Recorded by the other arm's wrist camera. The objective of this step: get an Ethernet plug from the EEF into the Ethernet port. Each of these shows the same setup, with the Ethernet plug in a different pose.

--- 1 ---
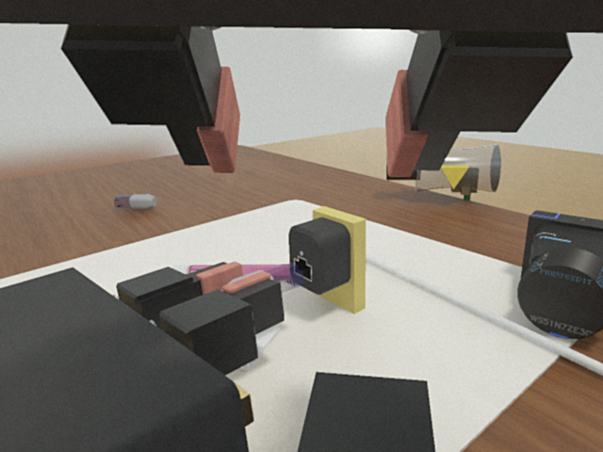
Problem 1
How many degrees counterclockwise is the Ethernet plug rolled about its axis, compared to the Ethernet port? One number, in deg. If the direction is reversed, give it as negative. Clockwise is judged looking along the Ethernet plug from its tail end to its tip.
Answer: 5

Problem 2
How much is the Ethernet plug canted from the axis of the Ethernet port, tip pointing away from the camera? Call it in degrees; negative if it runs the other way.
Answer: -3

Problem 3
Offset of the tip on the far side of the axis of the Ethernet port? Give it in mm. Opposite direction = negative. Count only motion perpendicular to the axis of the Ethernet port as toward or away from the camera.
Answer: -6.3

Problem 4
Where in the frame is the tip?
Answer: (295, 274)

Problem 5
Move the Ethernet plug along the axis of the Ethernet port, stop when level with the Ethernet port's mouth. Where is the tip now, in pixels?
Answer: (310, 268)

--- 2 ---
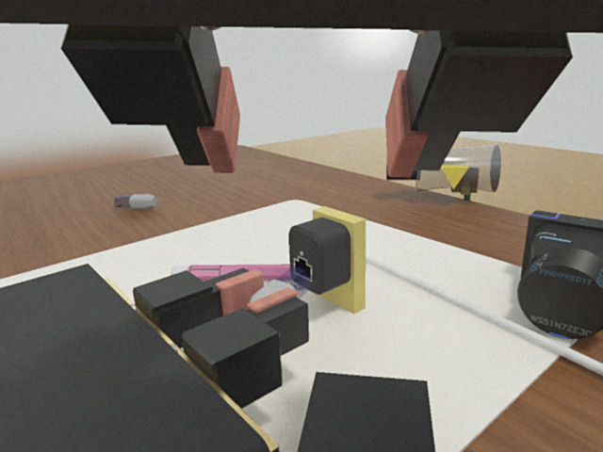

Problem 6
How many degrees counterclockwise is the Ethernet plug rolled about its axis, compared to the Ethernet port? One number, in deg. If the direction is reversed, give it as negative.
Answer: -6

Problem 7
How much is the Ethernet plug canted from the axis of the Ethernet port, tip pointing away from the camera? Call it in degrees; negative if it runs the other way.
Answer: 19

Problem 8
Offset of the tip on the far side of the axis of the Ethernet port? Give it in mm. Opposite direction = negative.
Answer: -7.6

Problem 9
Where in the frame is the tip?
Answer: (299, 279)

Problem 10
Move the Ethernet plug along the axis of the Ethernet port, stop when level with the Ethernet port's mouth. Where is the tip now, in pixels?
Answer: (314, 273)

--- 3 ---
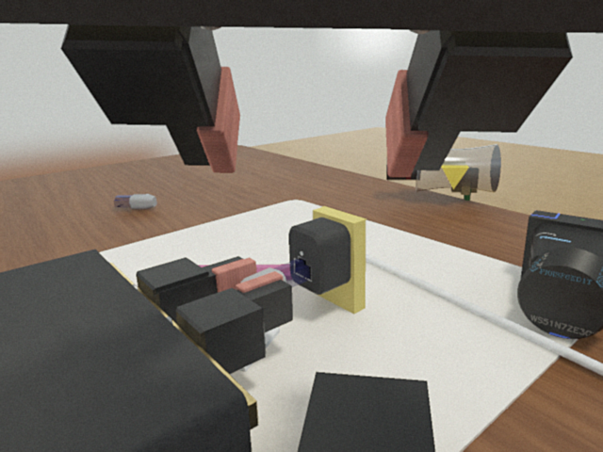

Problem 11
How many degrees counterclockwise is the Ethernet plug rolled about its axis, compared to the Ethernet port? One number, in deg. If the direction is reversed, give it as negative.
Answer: 7

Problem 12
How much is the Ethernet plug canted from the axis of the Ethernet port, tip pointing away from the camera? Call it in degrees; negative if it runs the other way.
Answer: 1

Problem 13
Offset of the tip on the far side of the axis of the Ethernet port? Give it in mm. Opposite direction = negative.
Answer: 0.2

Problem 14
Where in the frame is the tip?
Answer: (301, 270)

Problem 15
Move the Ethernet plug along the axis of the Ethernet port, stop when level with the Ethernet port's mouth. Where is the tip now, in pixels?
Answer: (302, 269)

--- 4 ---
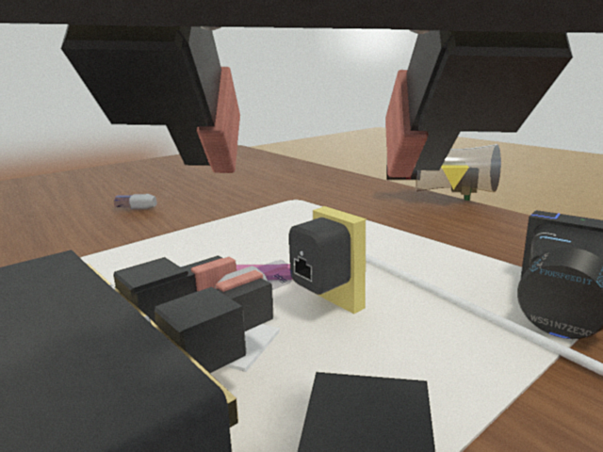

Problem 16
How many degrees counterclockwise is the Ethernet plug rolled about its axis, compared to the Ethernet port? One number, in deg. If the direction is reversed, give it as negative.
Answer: -10

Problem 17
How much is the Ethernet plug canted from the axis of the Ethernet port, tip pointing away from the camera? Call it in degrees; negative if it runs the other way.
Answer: 2

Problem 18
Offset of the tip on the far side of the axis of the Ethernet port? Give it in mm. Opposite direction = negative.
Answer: 3.8

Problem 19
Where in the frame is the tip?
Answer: (284, 271)

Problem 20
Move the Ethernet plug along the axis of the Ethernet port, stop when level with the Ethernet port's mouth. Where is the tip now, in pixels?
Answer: (296, 266)

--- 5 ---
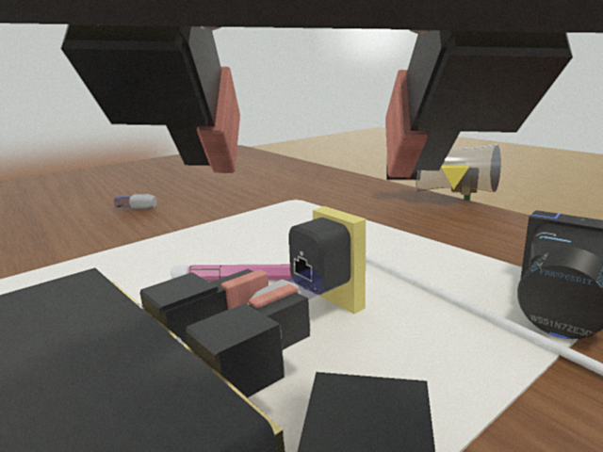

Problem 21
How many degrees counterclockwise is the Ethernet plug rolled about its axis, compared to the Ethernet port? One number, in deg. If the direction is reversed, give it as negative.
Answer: 2

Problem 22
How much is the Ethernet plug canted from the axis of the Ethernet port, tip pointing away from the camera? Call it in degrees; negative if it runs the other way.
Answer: 4

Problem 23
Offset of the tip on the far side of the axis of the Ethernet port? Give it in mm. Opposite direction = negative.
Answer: -11.6

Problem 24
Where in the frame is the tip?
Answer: (314, 280)

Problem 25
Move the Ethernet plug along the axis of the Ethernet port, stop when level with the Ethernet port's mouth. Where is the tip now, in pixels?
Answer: (321, 278)

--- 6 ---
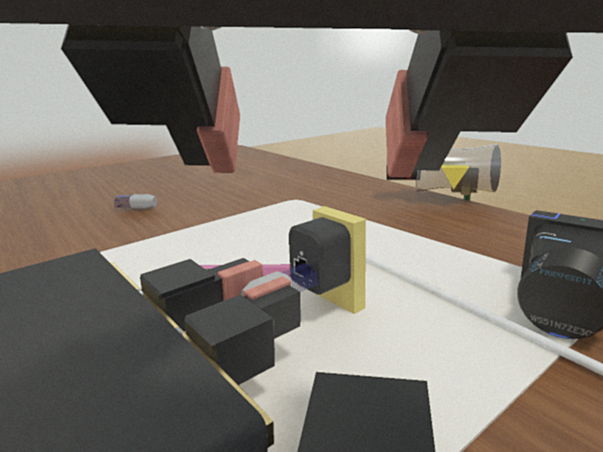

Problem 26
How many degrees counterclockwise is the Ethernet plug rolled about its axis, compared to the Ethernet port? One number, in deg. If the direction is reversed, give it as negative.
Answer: 6

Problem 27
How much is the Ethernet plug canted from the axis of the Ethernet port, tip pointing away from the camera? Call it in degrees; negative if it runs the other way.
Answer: 0

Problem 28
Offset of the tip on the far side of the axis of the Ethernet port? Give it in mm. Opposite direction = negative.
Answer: -4.1

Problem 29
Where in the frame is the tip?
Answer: (309, 274)

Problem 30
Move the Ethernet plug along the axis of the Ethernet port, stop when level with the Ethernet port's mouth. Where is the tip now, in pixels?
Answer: (310, 274)

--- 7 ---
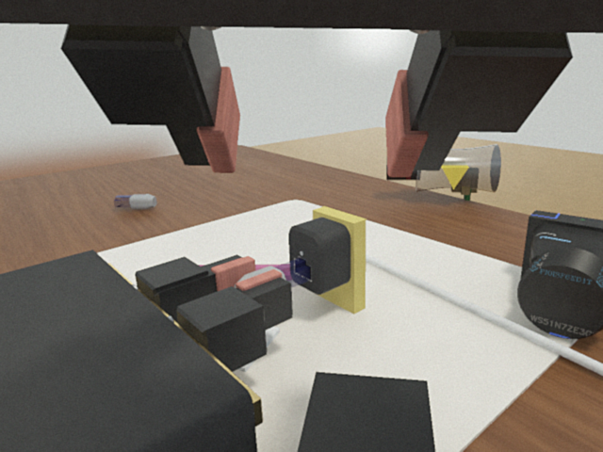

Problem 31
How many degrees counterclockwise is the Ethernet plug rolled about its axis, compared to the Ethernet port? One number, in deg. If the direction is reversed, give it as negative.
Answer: 0

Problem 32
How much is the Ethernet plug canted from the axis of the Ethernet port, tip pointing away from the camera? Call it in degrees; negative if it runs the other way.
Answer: 0

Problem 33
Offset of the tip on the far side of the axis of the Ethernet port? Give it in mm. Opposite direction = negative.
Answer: 0.0

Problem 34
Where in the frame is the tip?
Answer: (302, 269)

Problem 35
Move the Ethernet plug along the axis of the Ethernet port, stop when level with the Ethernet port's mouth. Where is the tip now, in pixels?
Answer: (302, 269)

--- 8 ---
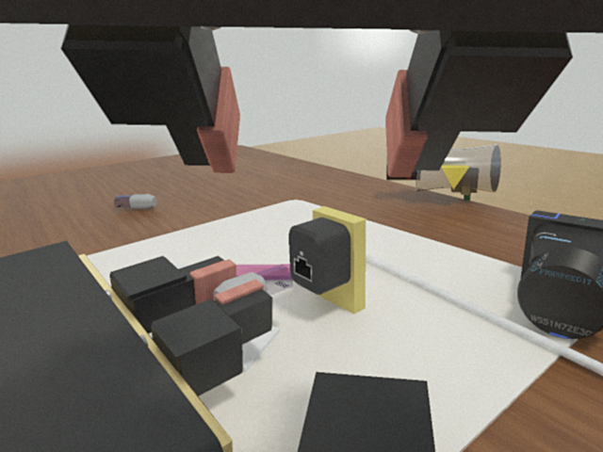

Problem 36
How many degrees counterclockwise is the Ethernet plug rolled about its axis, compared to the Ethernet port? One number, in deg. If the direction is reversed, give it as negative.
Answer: 4

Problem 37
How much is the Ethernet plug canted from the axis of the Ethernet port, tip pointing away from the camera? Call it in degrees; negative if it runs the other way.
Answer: 1

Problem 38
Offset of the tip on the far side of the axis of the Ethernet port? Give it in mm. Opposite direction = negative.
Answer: 0.0

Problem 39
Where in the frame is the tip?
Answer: (285, 276)

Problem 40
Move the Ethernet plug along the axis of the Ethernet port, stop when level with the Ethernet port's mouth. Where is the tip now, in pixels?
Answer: (302, 269)
